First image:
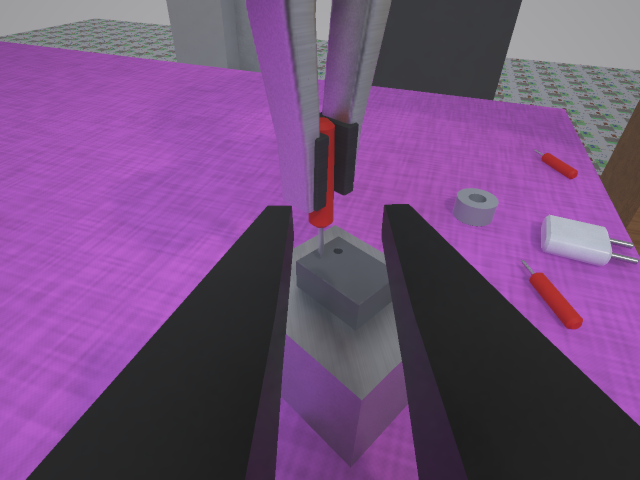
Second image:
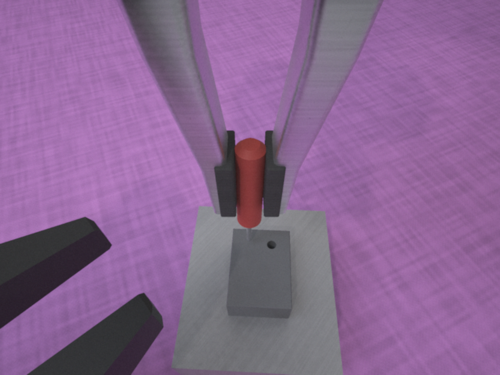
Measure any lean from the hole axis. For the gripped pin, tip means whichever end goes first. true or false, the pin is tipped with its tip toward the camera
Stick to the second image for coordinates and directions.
true
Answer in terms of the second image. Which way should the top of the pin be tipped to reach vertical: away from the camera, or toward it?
toward
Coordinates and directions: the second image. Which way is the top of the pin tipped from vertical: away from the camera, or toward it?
away
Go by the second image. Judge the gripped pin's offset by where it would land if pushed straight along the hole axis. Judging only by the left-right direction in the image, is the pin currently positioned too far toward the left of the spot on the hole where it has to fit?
Yes
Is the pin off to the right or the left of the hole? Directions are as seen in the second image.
It's off to the left.
